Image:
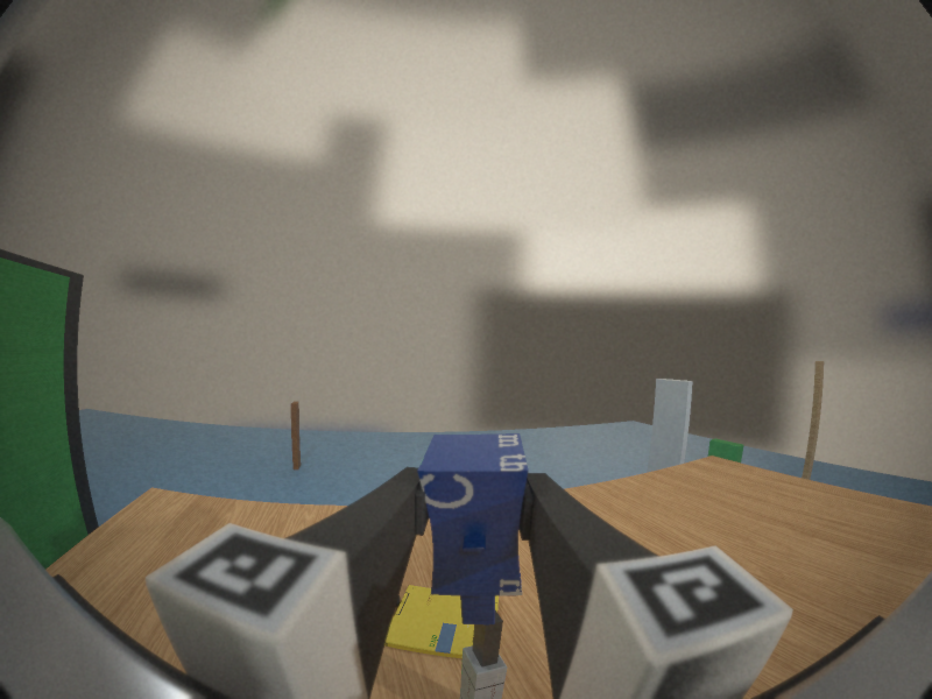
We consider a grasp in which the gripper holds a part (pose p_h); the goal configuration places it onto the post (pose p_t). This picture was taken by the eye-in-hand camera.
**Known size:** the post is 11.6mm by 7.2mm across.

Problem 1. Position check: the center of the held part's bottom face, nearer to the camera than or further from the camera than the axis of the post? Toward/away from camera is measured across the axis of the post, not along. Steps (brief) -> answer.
Lower end at (479, 610), post at (489, 614)
Gap along the axis ≈ 3.7 mm
Pushed straight on, it lands at (478, 616)
Its miss has a component of 3.0 px nearer to the camera
Scale that way ≈ 1.54 px/mm
Offset = 3.0 / 1.54 = 1.9 mm
Answer: nearer

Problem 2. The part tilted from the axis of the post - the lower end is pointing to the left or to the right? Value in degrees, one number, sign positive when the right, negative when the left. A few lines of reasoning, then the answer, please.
Lower end at (479, 610)
50 mm back along its center line: (476, 507)
If it were straight, that would be at (487, 500)
The difference has a component of 9.4 px to the left
At about 3.02 px/mm, that's 9.4 / 3.02 = 3.1 mm
Its tail end leans asin(3.1 / 50) = 4° that way, so its lower end points to the right
Answer: 4

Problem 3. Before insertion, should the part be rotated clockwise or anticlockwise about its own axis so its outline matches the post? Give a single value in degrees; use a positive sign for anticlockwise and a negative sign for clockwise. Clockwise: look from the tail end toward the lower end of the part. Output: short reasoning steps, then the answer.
Across its lower end, its midline runs from (463, 609) to (495, 610)
Matched to the post, that would run from (464, 613) to (493, 606)
So it's rolled about 23° clockwise
Answer: 23

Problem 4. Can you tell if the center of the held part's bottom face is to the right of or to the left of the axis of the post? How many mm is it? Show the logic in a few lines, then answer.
Lower end at (479, 610), post at (489, 614)
Gap along the axis ≈ 3.7 mm
Pushed straight on, it lands at (478, 616)
Its miss has a component of 10.1 px to the left
Scale that way ≈ 2.54 px/mm
Offset = 10.1 / 2.54 = 4.0 mm
Answer: 4.0 mm left

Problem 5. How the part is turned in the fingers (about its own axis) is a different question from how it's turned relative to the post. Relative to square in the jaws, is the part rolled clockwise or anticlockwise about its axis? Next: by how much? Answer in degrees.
1° clockwise

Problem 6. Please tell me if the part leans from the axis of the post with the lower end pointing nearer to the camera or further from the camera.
further

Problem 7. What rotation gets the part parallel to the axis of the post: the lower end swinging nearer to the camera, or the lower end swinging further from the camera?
nearer
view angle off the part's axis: 42°
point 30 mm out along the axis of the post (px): (494, 555)
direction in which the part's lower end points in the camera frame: [0.03, 0.99, 0.10]
